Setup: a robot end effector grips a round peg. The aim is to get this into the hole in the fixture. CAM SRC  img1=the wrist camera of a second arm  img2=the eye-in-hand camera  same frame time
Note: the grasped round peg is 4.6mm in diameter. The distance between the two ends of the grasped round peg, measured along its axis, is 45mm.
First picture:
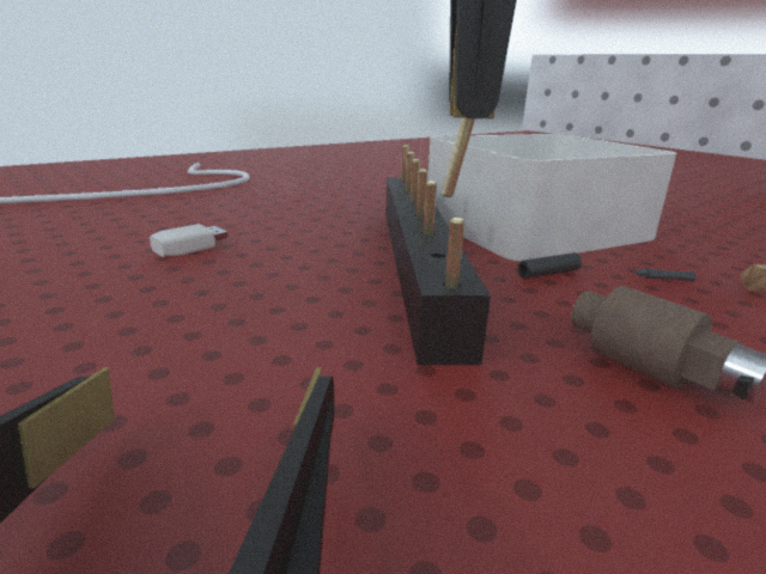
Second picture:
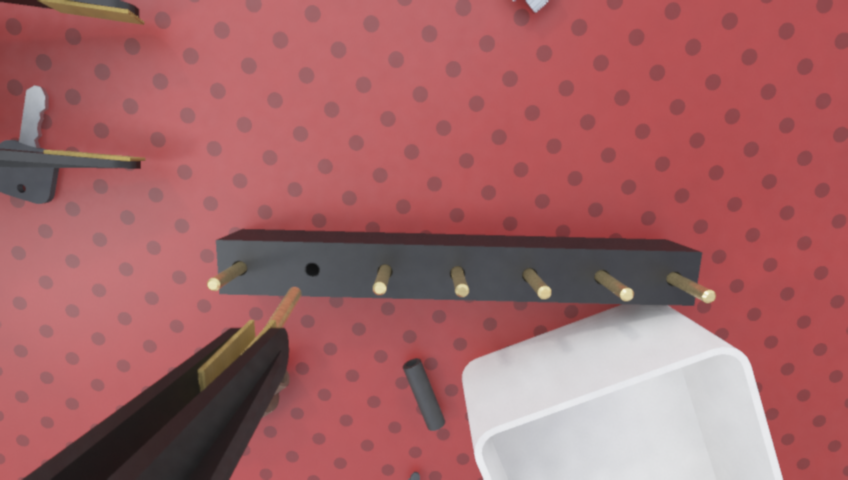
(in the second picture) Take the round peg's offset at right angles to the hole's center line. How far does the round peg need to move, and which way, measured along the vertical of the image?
1 mm toward the top

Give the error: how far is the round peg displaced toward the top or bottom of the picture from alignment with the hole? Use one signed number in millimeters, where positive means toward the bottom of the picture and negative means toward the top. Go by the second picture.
+1 mm

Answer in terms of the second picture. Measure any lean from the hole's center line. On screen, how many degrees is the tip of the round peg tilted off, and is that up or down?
11°, up

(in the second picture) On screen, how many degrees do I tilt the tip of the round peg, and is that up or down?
11°, down

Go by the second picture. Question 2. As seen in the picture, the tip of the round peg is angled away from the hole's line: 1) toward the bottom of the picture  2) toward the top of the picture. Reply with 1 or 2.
2
